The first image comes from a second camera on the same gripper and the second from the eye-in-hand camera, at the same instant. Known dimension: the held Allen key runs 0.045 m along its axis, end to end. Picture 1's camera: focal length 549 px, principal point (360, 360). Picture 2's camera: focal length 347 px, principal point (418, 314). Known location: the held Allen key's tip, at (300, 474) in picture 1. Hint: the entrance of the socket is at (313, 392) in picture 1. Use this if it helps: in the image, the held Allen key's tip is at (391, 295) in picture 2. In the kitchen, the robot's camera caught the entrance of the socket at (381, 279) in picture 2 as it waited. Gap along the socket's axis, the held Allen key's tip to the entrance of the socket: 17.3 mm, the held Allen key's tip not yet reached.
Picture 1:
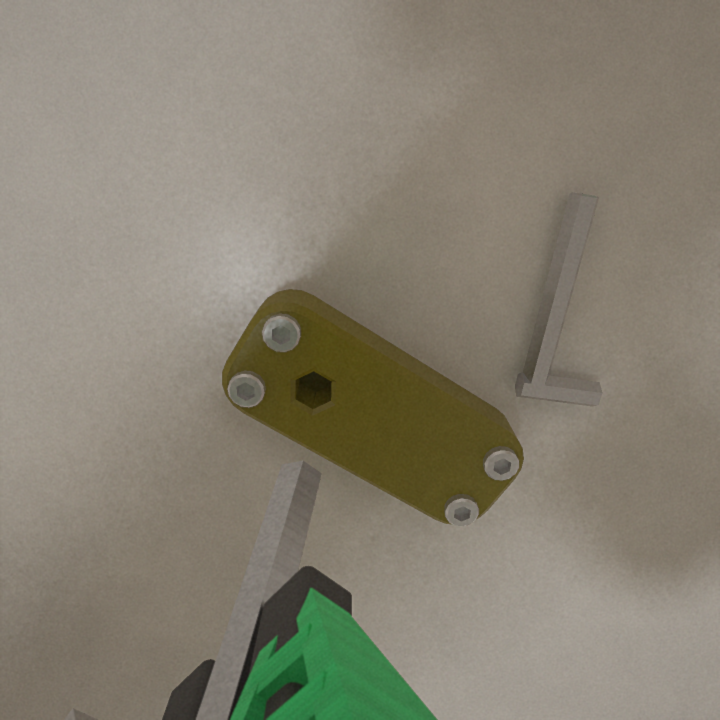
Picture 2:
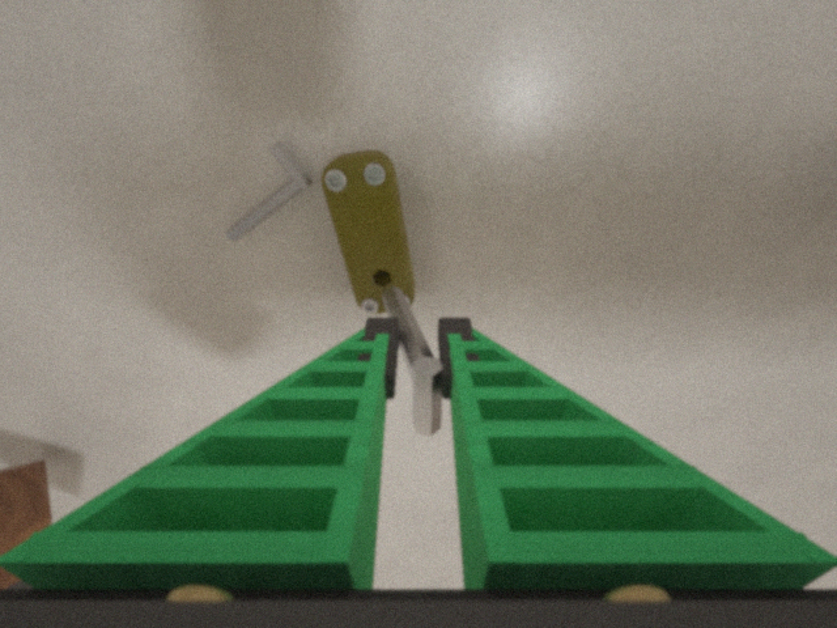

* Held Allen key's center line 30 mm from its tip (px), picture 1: (241, 681)
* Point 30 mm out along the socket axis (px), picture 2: (373, 327)
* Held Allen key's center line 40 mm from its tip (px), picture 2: (425, 373)
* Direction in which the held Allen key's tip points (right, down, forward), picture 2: [-0.25, -0.48, 0.84]
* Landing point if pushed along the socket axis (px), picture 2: (394, 270)
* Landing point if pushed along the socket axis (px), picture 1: (310, 422)
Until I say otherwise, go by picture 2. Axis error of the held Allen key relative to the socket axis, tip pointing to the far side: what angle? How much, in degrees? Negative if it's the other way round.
6
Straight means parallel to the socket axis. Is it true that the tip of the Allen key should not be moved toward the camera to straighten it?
No
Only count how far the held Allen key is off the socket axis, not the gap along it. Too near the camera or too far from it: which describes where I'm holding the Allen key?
Too near the camera.
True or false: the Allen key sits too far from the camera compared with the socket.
False
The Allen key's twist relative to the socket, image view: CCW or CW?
CW
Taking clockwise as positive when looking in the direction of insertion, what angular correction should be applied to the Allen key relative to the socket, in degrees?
-9°
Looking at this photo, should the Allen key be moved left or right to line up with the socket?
It should be moved left.
